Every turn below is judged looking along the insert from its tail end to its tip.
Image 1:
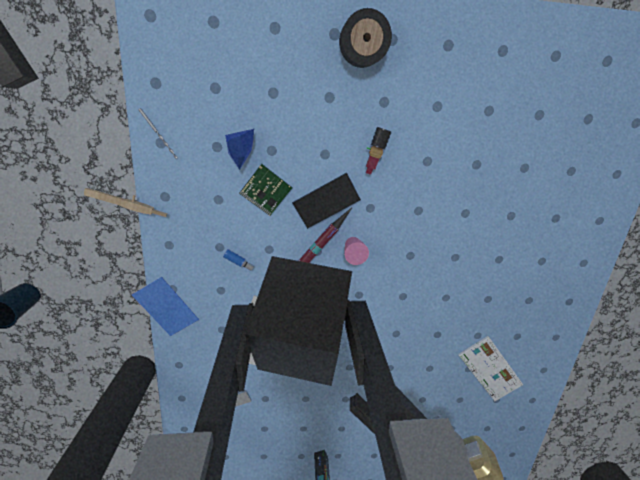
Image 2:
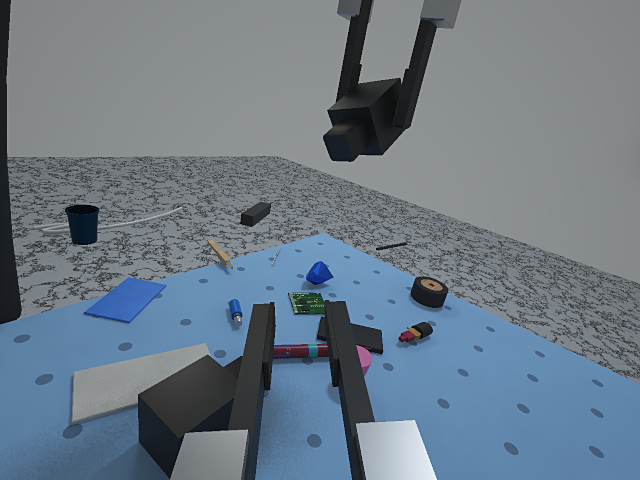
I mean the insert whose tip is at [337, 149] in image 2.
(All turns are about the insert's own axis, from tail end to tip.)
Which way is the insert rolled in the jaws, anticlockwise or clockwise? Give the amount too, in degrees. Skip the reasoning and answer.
Clockwise, 14.6 deg
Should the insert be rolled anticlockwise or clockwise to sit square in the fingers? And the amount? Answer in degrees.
Anticlockwise, 14.6 deg
